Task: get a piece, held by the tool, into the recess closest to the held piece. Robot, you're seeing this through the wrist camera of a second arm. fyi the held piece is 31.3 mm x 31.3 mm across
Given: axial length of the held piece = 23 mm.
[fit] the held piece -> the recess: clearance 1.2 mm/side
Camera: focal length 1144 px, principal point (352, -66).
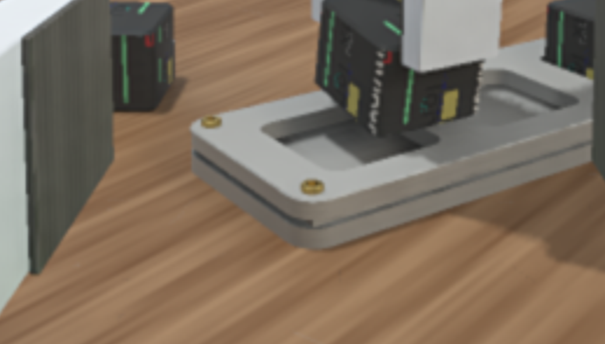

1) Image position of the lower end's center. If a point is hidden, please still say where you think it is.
(394, 98)
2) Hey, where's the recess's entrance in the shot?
(349, 133)
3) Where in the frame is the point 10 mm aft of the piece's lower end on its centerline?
(398, 62)
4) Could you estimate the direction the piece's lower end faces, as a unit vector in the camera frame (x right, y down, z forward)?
[-0.09, 0.93, 0.34]
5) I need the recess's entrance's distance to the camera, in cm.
27.8 cm
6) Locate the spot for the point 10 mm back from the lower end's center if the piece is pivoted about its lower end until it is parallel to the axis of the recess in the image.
(394, 60)
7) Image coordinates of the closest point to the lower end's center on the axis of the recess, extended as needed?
(349, 115)
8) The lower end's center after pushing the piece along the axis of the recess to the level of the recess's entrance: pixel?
(393, 116)
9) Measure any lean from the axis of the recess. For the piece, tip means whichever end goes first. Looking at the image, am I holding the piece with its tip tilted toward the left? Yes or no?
Yes
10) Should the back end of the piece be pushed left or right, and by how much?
Left, 5°
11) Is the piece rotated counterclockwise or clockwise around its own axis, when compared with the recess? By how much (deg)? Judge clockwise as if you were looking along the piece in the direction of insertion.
4° clockwise
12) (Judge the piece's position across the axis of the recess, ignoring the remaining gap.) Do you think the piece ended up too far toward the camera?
No
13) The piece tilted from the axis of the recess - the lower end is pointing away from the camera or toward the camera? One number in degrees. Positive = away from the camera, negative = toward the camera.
+8
